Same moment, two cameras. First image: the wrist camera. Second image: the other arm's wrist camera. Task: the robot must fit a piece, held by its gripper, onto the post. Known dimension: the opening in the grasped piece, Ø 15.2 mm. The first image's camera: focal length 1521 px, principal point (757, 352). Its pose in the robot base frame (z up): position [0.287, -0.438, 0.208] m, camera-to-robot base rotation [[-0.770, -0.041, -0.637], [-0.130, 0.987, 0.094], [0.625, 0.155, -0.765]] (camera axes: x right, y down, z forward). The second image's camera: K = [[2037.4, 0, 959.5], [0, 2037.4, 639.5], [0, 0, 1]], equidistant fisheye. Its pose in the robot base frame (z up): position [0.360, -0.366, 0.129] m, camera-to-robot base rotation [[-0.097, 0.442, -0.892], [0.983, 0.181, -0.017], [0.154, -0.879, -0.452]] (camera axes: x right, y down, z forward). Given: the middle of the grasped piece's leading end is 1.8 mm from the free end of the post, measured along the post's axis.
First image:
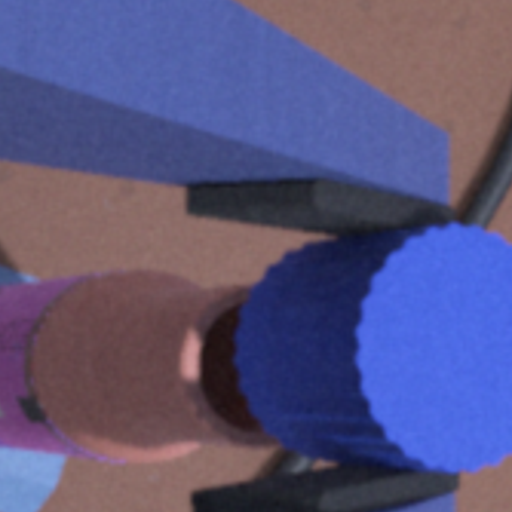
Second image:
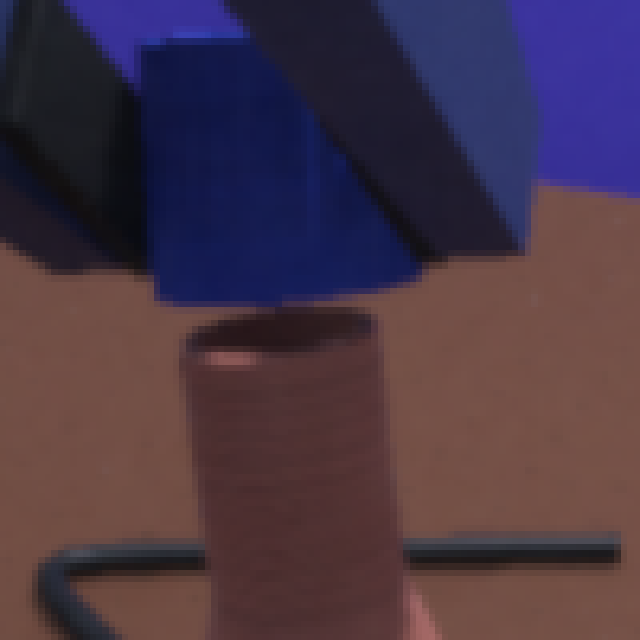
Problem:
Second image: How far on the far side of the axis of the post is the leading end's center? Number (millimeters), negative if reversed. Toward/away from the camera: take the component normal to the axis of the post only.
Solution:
+6
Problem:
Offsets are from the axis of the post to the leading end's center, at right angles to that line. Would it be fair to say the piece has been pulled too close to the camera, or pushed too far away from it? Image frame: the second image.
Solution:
pushed
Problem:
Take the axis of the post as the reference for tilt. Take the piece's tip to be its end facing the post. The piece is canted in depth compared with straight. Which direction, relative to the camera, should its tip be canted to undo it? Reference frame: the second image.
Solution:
Away from the camera
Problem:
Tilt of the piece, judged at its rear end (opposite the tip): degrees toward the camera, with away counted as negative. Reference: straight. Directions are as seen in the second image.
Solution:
-4°
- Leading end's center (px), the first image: (339, 350)
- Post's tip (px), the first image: (264, 366)
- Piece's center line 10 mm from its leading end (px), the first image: (404, 349)
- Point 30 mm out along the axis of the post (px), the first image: (444, 366)
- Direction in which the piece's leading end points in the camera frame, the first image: [-0.73, 0.01, 0.68]
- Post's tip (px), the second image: (278, 331)
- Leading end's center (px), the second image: (289, 284)
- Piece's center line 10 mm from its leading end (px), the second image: (280, 146)
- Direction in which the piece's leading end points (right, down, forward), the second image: [0.00, 0.95, 0.32]
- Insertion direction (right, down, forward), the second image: [0.01, 0.92, 0.40]
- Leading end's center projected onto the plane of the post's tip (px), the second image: (291, 309)
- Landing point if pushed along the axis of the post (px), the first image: (329, 350)
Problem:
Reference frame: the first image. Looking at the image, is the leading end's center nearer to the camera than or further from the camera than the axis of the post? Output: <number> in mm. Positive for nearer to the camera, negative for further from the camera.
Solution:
-6
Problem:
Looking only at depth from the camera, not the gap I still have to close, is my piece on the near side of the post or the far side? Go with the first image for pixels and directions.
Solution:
It's on the far side.
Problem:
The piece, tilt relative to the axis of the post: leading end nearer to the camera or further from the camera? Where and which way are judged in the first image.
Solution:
Nearer
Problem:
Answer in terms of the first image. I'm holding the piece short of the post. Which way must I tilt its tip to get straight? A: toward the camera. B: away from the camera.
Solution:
B
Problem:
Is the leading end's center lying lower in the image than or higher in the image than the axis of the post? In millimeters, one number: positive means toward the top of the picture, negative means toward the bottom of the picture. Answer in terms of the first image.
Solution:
+1
